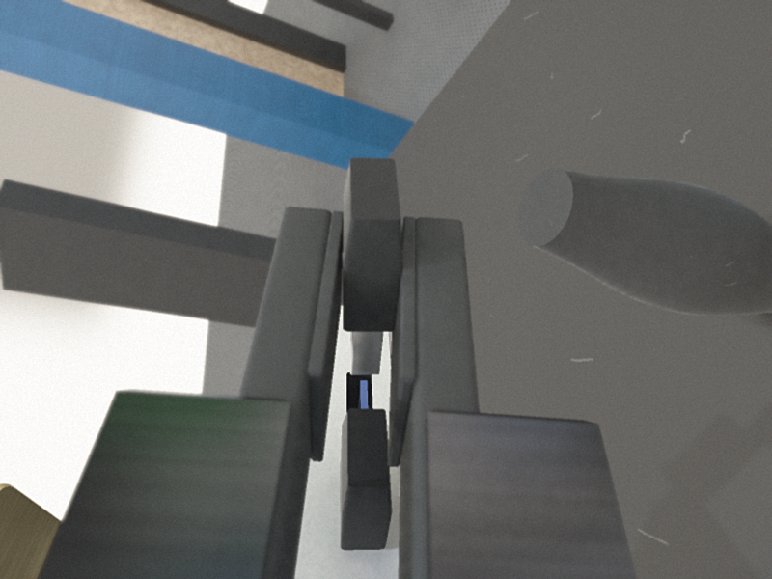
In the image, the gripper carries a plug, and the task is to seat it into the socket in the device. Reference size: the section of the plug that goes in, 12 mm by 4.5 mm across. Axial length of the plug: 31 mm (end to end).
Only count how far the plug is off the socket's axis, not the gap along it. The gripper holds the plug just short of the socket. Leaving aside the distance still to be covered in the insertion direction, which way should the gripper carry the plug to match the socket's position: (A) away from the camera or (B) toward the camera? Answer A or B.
A

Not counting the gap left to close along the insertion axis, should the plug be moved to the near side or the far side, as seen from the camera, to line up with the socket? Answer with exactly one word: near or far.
far

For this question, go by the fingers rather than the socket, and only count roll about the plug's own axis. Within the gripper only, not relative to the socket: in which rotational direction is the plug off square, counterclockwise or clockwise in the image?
Counterclockwise

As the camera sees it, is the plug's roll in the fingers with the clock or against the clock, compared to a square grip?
against the clock
